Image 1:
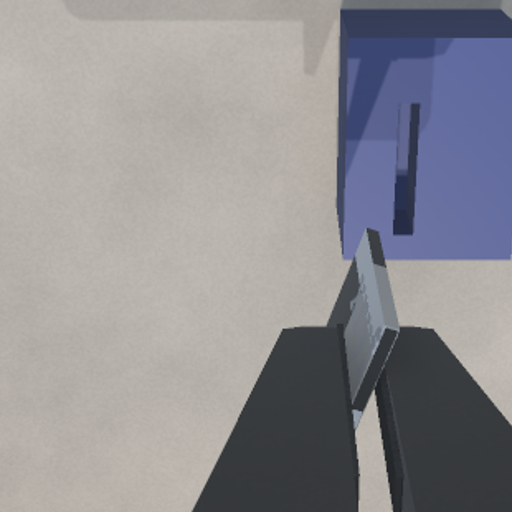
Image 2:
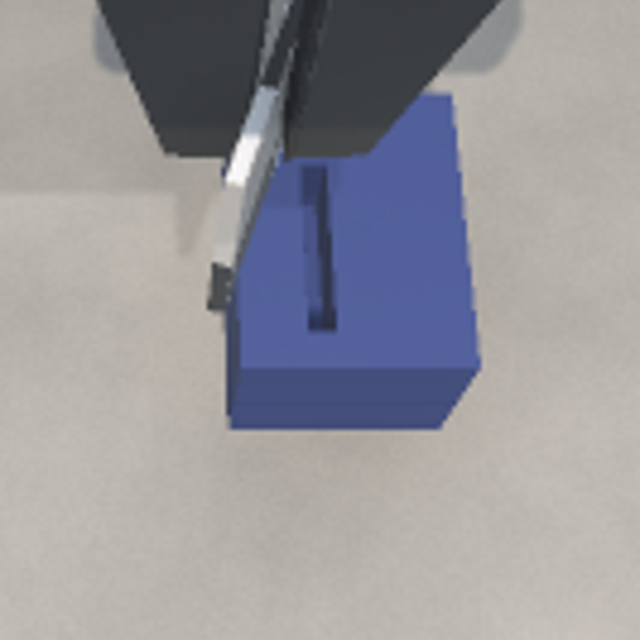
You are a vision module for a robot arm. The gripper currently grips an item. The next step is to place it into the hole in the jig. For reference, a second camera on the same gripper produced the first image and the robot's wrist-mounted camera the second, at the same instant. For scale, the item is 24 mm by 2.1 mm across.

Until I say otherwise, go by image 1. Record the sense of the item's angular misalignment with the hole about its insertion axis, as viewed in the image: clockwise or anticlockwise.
clockwise

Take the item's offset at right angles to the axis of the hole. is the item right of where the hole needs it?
no

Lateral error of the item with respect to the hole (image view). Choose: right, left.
Left

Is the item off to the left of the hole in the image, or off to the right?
It's off to the left.

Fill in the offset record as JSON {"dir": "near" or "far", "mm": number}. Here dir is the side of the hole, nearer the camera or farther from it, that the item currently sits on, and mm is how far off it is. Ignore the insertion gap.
{"dir": "far", "mm": 7.5}

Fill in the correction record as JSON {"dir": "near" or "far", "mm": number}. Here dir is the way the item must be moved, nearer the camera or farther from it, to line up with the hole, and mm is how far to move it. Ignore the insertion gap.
{"dir": "near", "mm": 7.5}

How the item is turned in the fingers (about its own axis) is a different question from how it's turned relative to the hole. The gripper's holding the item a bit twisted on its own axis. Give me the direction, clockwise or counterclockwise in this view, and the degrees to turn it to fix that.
Counterclockwise, 19°

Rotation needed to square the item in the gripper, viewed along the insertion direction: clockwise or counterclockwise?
Counterclockwise

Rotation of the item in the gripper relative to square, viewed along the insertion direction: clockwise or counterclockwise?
Clockwise
